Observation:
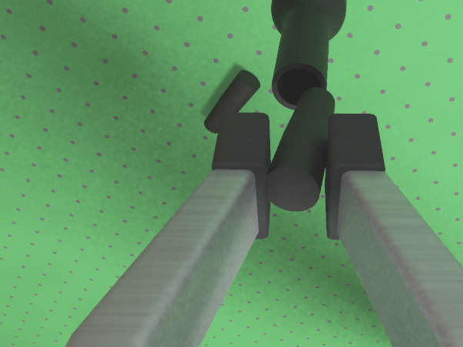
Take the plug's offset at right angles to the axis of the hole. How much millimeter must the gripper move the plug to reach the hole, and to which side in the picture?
5.2 mm to the left
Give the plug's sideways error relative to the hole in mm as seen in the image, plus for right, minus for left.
+5.2 mm
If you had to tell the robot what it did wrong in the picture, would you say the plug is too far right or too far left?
I'd say it's too far right.
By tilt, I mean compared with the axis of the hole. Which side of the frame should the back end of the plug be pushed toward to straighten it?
Right
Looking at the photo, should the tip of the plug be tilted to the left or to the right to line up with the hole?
To the left.
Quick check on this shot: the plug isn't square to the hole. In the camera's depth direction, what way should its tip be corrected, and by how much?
Toward the camera, 2°
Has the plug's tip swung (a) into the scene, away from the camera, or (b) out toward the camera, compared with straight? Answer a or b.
a
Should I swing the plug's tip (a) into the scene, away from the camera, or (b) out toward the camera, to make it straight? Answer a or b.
b
